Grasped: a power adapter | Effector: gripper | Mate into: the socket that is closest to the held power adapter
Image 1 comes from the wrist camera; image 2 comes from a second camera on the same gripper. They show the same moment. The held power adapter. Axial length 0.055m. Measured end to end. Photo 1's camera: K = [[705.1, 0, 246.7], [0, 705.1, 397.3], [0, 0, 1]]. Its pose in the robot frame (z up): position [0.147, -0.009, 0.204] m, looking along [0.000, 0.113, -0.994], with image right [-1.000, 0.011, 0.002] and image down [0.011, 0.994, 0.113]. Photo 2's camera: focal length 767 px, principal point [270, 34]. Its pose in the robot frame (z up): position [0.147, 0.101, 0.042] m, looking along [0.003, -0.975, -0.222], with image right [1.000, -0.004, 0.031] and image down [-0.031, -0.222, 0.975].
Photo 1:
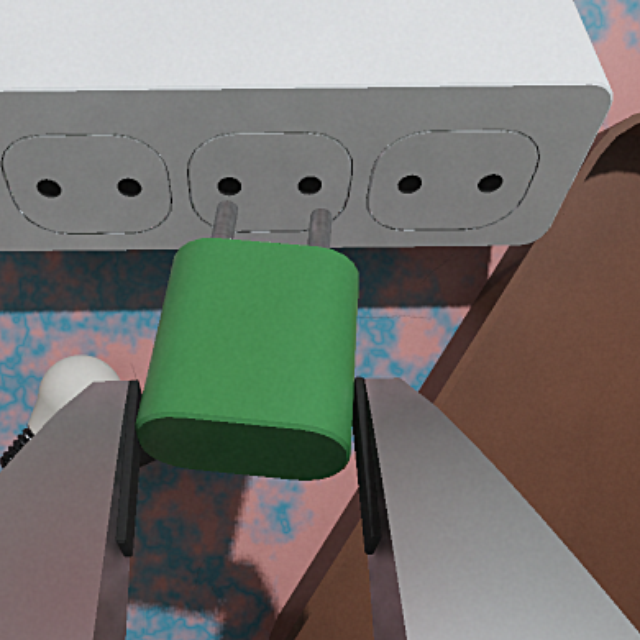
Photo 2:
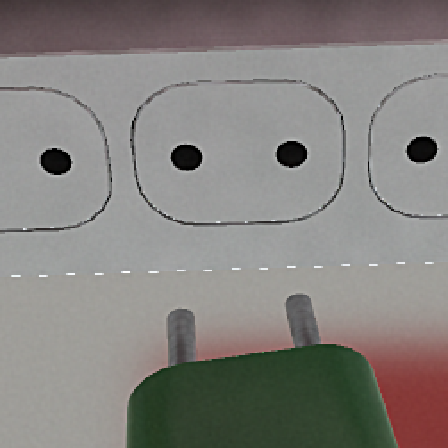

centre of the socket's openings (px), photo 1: [269, 186]
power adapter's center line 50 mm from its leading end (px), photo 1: [244, 424]

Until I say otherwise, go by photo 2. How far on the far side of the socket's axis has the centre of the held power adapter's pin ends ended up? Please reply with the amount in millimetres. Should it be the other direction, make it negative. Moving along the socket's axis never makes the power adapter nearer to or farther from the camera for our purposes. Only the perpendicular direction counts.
14

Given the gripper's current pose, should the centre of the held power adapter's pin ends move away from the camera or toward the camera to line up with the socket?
toward
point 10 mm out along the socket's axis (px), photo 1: [270, 217]
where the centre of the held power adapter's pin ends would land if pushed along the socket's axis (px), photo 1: [271, 135]
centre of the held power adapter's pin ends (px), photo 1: [274, 210]

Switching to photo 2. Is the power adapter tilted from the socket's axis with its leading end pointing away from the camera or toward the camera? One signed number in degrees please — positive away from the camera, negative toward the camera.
0

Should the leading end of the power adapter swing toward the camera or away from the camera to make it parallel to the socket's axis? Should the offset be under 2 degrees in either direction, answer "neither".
neither
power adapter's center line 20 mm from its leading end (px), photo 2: [255, 415]

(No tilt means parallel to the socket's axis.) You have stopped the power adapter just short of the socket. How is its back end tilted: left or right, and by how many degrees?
Right, 7°
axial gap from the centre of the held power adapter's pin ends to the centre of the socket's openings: 23 mm
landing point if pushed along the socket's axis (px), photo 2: [241, 220]
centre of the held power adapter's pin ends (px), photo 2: [239, 308]
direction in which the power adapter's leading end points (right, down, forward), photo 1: [0.12, -0.85, 0.52]
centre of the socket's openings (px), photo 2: [239, 155]

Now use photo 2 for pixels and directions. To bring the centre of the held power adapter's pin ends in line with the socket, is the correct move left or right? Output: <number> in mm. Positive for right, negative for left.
-1

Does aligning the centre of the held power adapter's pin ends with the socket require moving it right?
no

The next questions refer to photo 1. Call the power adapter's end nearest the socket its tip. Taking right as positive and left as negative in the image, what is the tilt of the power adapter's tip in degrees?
7°

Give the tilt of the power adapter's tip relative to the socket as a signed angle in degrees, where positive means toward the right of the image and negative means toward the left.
+7°
